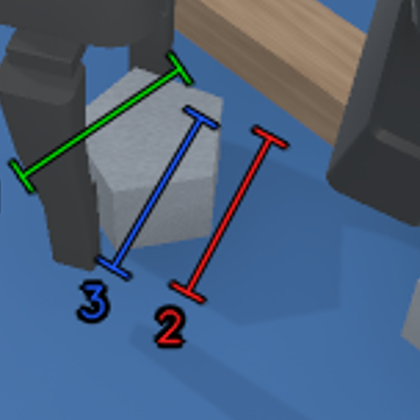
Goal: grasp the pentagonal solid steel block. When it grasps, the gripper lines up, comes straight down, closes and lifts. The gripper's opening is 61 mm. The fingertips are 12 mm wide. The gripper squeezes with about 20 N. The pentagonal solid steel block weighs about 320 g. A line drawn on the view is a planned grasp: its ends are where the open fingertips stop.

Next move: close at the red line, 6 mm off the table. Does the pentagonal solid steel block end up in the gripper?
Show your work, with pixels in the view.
Open fingertips: (187, 292) and (270, 137)
Way in: clear.
The fingers overlap it by 24 mm from their tips.
They only catch its edge, so the first finger pushes it aside.
Answer: No.
